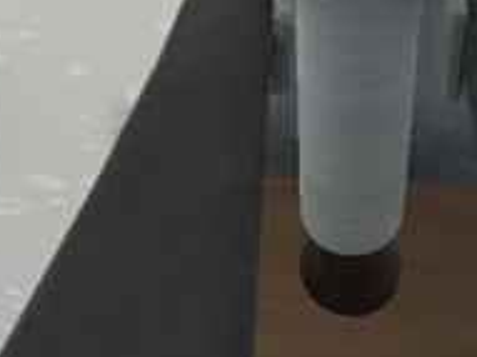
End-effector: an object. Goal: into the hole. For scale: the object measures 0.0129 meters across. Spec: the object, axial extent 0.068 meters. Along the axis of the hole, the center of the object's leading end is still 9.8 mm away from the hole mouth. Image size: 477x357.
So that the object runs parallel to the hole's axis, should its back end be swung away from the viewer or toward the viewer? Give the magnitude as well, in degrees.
2° toward
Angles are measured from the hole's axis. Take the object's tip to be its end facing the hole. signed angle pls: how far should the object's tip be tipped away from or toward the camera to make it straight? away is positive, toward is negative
+2°
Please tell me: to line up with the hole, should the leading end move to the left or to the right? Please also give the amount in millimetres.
0.8 mm right
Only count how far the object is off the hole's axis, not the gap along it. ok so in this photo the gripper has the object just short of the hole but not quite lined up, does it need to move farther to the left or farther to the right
farther to the right
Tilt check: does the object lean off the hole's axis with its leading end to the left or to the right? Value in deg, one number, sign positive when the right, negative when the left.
3
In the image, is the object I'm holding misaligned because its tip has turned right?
Yes
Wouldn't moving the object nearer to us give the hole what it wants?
Yes
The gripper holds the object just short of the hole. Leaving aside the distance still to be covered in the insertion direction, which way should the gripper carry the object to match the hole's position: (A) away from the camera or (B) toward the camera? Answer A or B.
B
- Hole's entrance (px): (350, 266)
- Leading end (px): (351, 207)
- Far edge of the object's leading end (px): (357, 163)
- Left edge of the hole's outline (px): (299, 258)
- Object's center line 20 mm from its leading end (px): (354, 120)
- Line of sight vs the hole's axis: 25°
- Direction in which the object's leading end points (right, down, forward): [0.02, 0.69, 0.72]
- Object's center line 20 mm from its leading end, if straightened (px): (362, 126)
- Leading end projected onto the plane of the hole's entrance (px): (347, 242)
